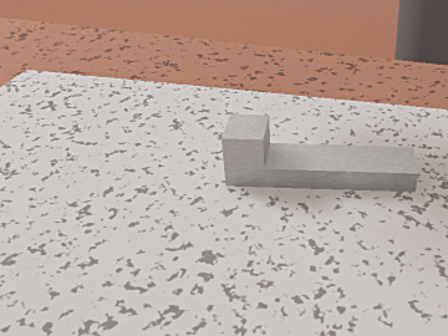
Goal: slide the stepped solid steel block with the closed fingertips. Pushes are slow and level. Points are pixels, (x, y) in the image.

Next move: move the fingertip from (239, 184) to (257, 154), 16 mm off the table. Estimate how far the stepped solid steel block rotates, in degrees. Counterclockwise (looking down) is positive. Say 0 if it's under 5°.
-25
